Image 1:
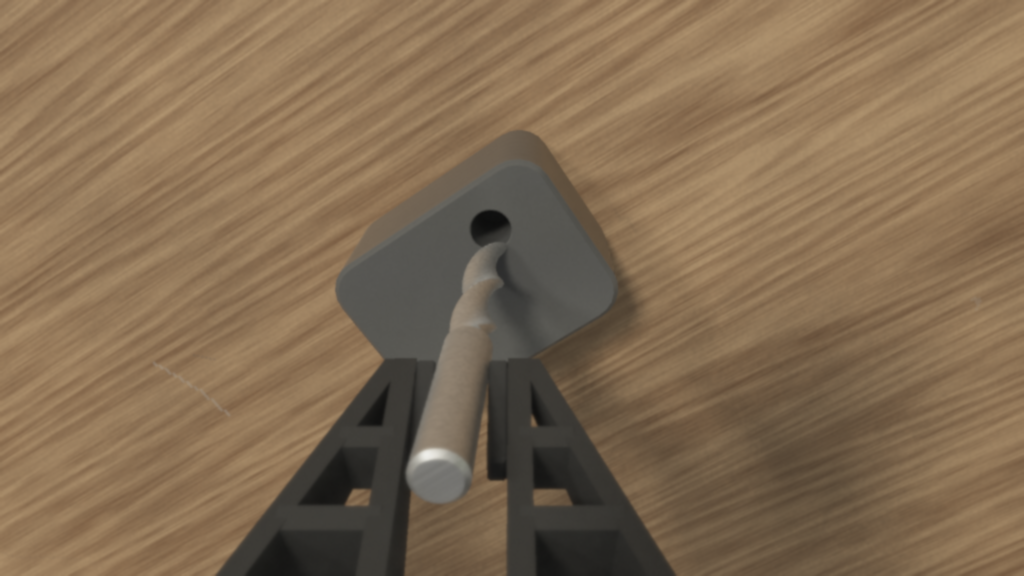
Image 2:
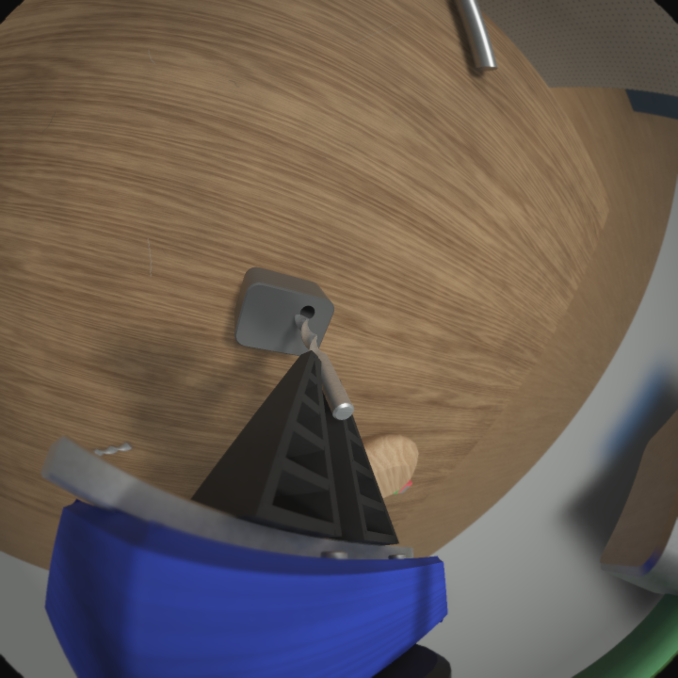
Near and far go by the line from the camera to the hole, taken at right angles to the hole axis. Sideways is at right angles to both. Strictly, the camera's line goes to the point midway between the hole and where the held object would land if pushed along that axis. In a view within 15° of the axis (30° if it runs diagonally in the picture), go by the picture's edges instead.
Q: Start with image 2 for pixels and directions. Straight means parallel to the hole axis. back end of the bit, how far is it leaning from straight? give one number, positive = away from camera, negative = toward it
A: -2°
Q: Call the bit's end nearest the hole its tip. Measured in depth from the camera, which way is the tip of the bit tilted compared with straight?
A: Away from the camera
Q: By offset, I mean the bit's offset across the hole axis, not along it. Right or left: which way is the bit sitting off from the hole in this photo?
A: left
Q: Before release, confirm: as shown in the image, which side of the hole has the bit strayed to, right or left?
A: Left
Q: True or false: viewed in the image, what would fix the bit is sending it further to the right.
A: True
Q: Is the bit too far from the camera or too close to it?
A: Too far from the camera, by 0.7 mm.
